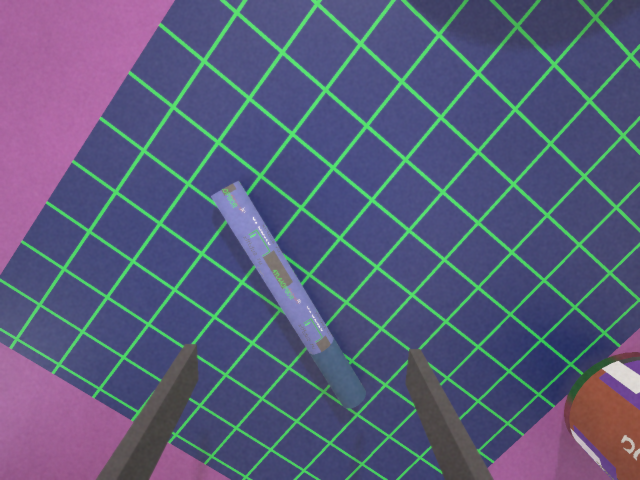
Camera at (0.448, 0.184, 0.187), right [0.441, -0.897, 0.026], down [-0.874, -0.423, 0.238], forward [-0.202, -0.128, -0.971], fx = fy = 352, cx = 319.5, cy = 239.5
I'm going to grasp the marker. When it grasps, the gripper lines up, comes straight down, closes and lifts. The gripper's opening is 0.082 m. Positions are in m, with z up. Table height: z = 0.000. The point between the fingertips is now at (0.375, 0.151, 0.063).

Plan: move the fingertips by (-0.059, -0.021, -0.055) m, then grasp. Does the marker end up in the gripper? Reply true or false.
false

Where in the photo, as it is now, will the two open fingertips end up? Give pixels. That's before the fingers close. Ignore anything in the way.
(224, 402) and (364, 404)

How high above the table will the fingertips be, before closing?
0.009 m

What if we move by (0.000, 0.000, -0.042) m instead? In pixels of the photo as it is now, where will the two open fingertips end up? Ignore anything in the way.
(224, 313) and (384, 317)
